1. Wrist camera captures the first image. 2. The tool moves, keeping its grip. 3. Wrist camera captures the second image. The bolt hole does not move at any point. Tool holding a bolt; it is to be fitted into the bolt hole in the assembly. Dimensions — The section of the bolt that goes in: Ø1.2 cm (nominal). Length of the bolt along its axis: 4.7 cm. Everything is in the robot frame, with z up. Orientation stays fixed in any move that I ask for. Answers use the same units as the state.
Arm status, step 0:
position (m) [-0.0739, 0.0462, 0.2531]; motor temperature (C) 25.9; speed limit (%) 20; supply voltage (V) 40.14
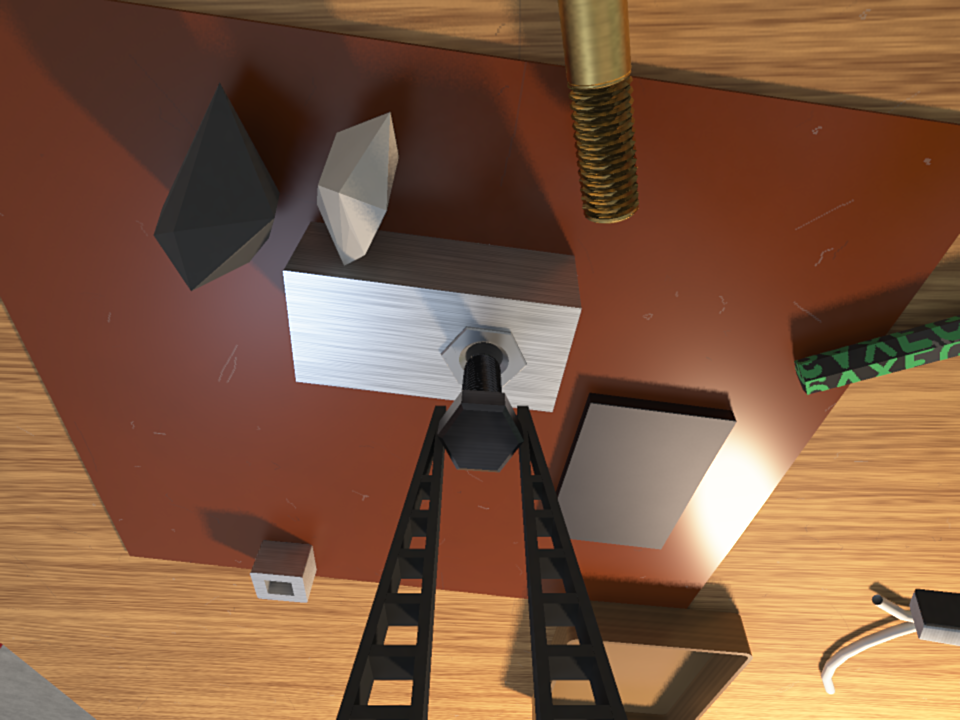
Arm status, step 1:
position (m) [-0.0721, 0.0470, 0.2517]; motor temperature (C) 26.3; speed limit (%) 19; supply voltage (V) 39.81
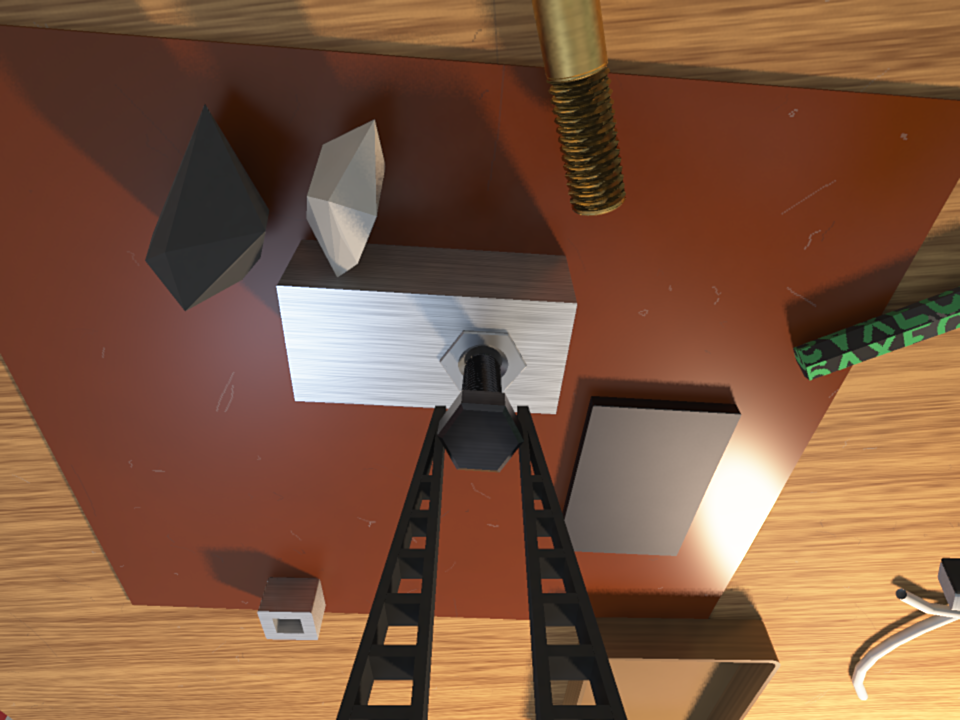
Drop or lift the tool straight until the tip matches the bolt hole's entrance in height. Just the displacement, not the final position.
[0.0000, 0.0000, -0.0017]

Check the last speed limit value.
19%

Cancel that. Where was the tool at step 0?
[-0.0739, 0.0462, 0.2531]

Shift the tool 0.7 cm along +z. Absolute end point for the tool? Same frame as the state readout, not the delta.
[-0.0721, 0.0470, 0.2587]
